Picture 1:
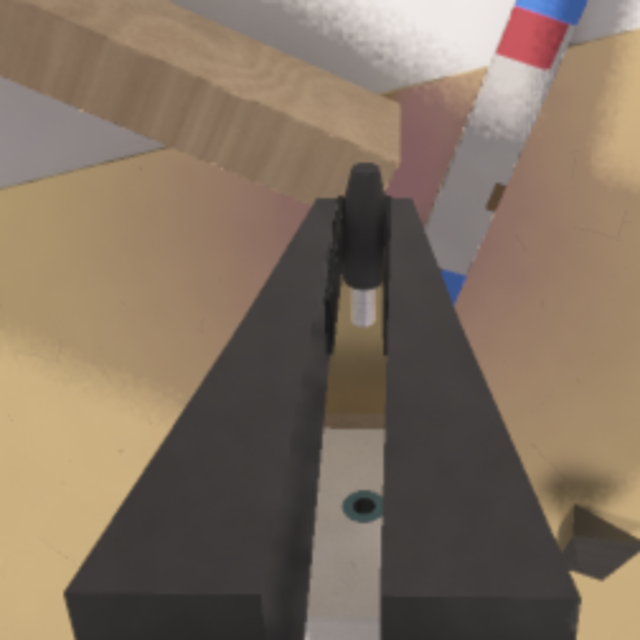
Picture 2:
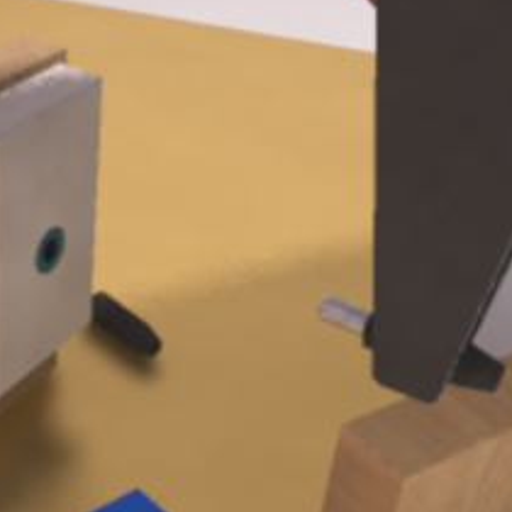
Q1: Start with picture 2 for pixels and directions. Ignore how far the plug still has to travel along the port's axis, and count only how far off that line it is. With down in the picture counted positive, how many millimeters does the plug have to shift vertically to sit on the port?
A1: 9.8 mm

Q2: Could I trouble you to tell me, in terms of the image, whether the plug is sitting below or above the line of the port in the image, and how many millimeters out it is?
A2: Above, 9.8 mm

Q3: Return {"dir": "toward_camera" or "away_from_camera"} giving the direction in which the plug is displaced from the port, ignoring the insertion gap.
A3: {"dir": "toward_camera"}

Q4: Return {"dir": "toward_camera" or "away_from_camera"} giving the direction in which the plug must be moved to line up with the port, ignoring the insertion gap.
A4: {"dir": "away_from_camera"}

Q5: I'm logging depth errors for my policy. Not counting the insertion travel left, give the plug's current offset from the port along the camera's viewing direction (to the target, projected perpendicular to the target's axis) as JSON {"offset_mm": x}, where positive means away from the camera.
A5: {"offset_mm": -8.0}

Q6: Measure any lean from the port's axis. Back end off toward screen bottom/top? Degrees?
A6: Toward screen bottom, 2°

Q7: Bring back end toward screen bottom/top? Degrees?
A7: Toward screen top, 2°

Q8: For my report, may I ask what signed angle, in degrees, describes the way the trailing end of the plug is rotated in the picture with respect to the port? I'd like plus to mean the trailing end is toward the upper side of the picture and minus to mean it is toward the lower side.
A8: -2°
